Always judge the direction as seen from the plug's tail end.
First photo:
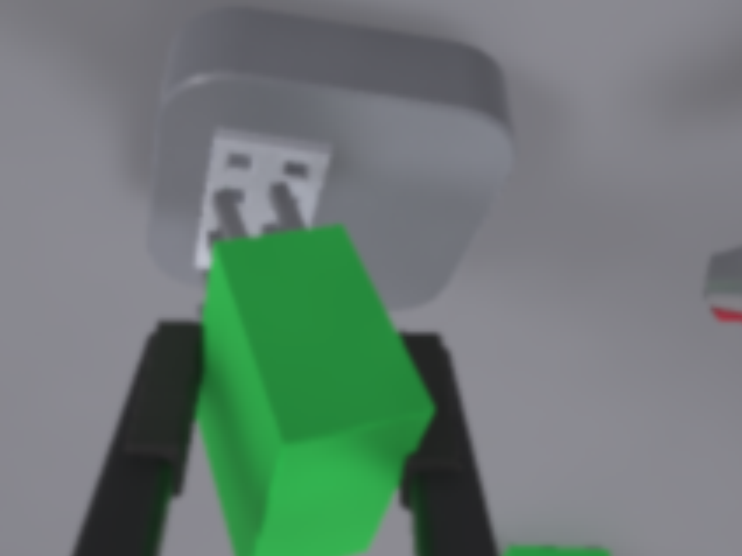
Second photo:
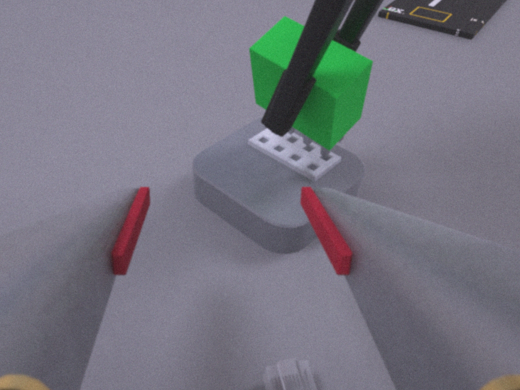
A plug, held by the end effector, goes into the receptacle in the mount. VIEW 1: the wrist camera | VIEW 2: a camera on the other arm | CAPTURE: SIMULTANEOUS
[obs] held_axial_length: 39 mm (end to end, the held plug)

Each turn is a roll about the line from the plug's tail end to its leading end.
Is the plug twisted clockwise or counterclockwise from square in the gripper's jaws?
clockwise
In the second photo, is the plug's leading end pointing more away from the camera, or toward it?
away
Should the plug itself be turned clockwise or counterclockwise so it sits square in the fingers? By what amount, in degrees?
8 degrees counterclockwise
